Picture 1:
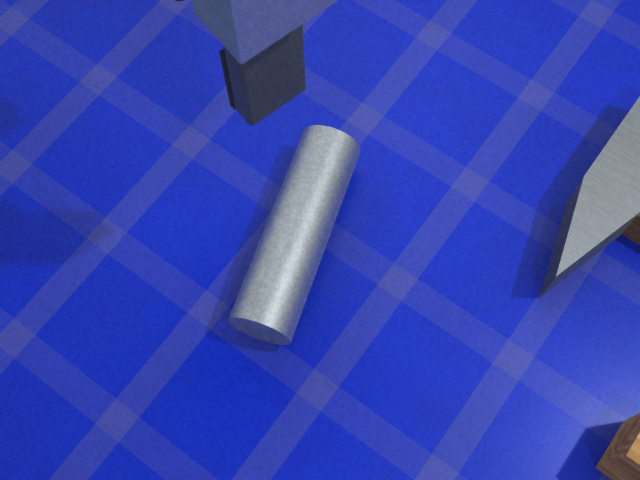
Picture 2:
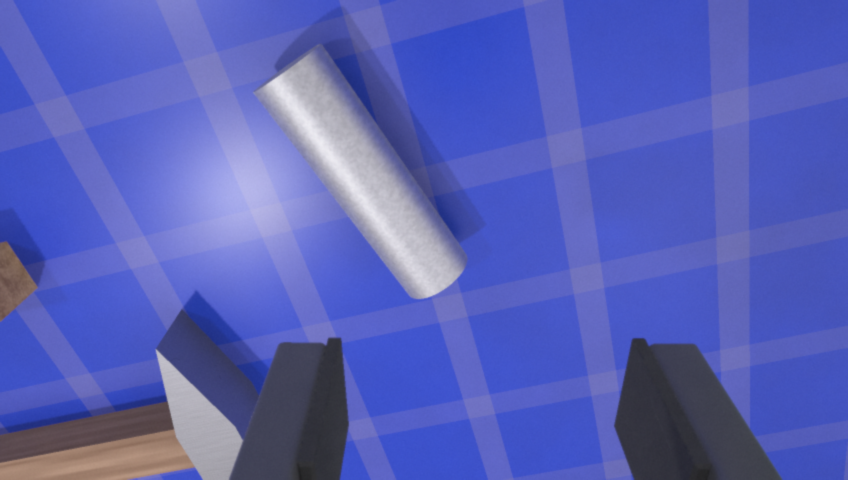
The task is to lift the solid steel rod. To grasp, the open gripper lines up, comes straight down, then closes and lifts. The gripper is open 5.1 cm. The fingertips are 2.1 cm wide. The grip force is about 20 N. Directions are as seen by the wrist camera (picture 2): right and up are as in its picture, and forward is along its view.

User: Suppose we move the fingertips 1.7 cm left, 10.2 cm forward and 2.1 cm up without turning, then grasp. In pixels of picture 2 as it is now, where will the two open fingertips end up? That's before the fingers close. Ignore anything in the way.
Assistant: (337, 254) and (478, 254)

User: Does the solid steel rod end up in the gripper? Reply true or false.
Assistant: false

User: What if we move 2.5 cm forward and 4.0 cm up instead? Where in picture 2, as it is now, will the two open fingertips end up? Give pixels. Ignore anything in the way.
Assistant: (360, 179) and (584, 179)

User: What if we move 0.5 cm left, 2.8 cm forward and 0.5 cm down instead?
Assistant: (340, 376) and (559, 377)

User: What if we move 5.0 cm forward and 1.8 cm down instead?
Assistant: (369, 403) and (558, 404)

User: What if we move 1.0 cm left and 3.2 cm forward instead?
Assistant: (322, 349) and (535, 350)
